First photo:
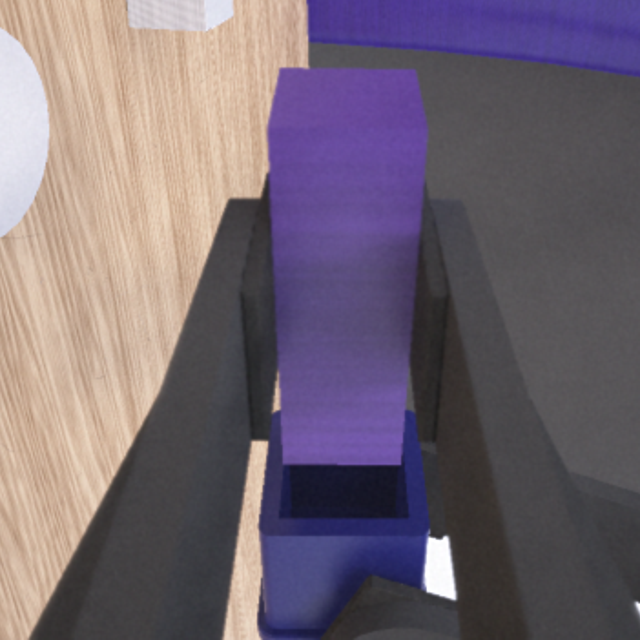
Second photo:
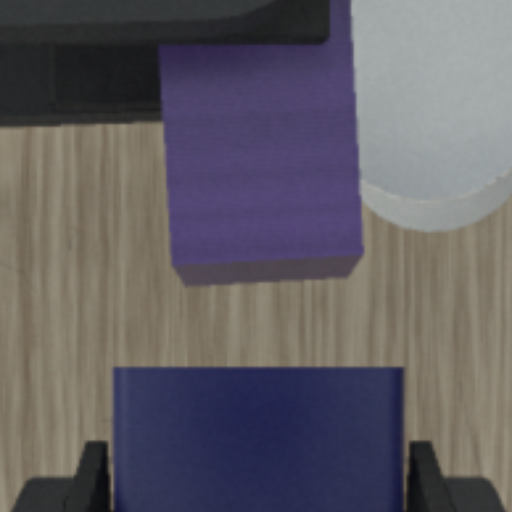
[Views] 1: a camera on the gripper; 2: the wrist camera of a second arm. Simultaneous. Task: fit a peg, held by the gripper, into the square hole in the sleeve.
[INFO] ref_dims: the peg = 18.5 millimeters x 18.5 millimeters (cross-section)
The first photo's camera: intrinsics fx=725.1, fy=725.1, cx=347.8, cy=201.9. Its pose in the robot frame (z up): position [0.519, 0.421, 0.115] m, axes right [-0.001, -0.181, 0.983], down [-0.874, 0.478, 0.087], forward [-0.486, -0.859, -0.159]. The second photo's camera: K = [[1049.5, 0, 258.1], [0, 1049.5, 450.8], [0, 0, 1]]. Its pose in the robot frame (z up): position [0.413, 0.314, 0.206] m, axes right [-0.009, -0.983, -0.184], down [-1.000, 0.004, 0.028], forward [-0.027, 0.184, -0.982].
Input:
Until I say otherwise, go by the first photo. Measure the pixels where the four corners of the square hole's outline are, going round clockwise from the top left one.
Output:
x=287, y=421, x=400, y=421, x=409, y=519, x=278, y=518
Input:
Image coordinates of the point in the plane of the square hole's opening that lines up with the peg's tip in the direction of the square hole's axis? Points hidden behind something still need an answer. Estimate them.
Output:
x=342, y=462
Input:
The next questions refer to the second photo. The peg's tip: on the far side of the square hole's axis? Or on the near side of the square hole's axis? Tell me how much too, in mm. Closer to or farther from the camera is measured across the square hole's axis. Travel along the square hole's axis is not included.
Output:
far side, 0.4 mm
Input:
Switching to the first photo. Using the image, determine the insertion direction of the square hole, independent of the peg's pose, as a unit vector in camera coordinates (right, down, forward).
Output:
[-0.01, 0.88, 0.48]
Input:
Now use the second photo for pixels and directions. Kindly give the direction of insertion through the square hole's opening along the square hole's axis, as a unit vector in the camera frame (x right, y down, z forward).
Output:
[0.00, 1.00, 0.04]
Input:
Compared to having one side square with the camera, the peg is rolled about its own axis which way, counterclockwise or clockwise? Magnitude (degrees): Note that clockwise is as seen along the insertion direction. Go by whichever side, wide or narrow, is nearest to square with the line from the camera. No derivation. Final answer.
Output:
counterclockwise, 1°
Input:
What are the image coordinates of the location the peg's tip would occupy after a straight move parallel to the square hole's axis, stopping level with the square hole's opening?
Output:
x=267, y=372
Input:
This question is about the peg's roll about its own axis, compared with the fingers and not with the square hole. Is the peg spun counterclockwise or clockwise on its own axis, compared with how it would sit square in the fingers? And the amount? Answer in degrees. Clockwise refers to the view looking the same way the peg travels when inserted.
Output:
0°
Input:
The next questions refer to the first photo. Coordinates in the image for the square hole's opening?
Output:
x=344, y=466
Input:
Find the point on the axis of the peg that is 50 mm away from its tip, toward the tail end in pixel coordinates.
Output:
x=346, y=154
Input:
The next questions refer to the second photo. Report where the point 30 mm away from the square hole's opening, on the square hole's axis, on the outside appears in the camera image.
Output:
x=258, y=81
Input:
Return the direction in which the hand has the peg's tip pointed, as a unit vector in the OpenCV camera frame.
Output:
[0.06, 1.00, 0.04]
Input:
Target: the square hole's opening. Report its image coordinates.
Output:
x=258, y=372
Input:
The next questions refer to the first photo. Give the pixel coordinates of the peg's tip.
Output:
x=342, y=418
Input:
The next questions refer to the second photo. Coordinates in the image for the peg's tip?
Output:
x=267, y=272
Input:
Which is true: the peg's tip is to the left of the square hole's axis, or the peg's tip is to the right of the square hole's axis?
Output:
right
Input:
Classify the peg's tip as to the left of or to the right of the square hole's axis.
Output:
right
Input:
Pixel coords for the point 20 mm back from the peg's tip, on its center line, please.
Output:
x=256, y=78
